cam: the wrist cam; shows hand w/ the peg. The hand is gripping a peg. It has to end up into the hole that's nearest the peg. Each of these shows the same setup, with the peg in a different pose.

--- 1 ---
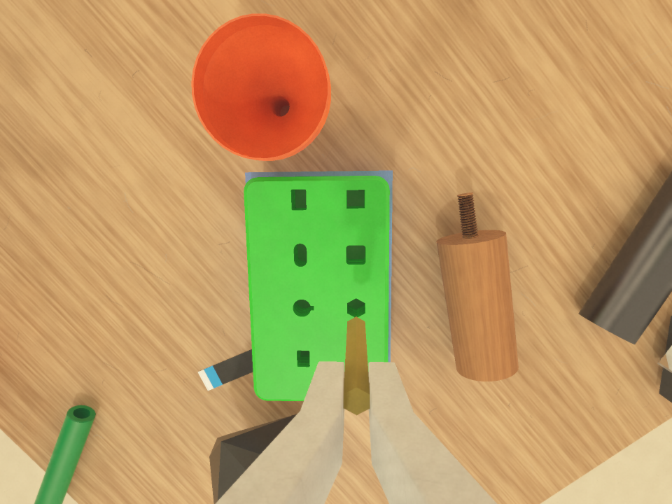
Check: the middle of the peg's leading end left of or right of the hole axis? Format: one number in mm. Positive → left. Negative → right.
0
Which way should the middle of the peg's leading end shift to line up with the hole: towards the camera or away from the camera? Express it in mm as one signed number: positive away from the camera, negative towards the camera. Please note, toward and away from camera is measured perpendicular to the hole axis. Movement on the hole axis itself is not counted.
0
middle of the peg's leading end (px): (356, 326)

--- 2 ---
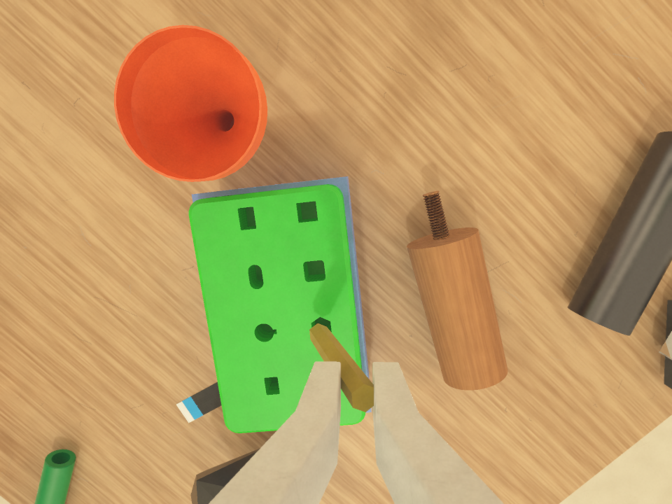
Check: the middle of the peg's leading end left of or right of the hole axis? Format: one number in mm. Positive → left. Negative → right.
+1
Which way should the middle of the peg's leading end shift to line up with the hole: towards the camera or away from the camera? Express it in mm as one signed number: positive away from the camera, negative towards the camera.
+2
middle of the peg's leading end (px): (318, 333)

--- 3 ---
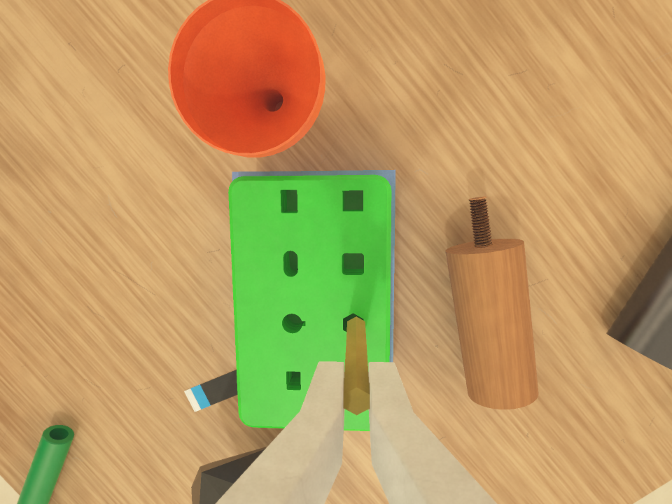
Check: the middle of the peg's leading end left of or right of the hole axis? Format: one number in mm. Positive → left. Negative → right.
-1
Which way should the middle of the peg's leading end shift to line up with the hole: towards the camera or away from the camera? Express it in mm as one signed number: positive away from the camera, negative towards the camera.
0
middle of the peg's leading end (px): (356, 326)

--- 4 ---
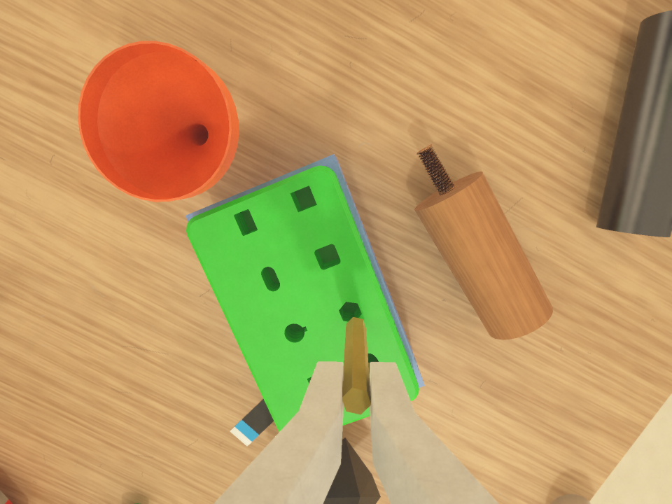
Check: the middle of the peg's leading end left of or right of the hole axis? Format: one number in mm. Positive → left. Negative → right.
-2
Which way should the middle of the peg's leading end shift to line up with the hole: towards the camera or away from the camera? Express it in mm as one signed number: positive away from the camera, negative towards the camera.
-5
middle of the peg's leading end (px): (356, 326)

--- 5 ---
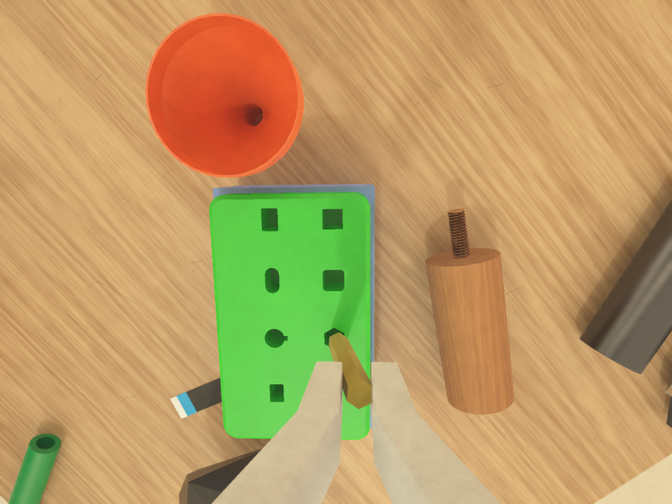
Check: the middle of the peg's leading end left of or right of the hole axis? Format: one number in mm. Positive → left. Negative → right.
-2
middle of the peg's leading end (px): (337, 342)

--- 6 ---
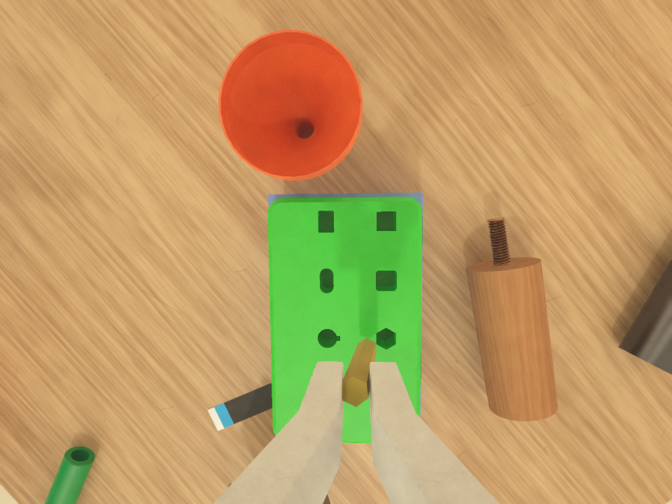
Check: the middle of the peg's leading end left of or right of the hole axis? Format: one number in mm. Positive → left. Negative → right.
+8
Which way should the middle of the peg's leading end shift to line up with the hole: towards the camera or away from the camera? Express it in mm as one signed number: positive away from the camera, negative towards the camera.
0
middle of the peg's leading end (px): (367, 348)
